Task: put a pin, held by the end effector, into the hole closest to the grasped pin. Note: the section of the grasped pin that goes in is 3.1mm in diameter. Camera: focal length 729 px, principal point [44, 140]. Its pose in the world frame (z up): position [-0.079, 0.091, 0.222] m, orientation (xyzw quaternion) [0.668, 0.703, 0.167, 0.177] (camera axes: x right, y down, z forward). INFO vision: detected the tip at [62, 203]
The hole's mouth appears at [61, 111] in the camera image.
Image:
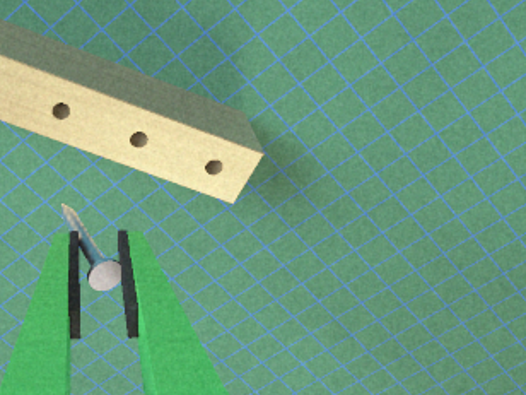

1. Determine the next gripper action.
Swing the pin's back end 18° left, pivoting on its tip. Move the pin 4 mm closer to the camera. Then slide it straight in.
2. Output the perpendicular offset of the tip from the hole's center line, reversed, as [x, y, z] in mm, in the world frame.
[-3.5, -0.6, 0.0]
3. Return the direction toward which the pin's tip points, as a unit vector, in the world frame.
[0.03, -0.31, -0.95]
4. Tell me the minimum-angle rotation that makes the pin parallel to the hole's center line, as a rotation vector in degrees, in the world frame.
[18, 2, 0]
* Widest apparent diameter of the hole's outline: 19 px
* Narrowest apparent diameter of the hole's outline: 17 px
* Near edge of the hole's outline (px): [61, 102]
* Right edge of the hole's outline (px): [70, 111]
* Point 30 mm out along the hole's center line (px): [60, 168]
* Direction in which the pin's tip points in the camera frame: [-0.29, -0.44, 0.85]
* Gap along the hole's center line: 39 mm
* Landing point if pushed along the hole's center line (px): [62, 123]
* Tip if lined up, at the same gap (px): [60, 190]
